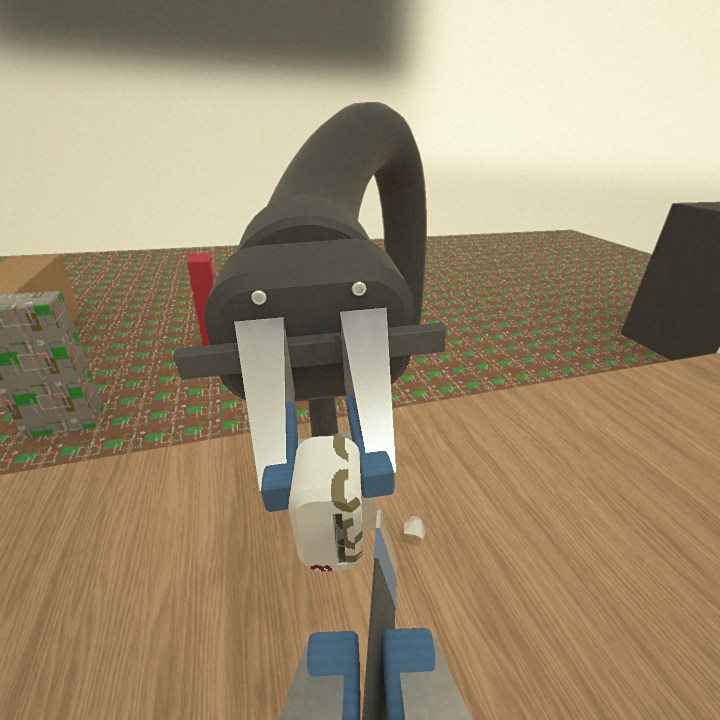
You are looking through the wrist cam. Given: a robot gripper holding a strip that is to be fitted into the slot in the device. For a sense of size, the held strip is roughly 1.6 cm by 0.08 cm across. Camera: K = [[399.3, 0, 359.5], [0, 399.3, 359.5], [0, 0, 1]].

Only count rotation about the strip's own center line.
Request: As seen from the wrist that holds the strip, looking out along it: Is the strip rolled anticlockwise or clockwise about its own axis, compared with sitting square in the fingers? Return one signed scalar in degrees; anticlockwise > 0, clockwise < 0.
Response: 12

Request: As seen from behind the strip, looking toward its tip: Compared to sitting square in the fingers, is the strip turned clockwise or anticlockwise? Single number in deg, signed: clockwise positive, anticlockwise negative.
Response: -12

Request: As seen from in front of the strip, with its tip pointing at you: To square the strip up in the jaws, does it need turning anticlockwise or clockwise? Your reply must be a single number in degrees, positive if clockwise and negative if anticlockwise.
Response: -12
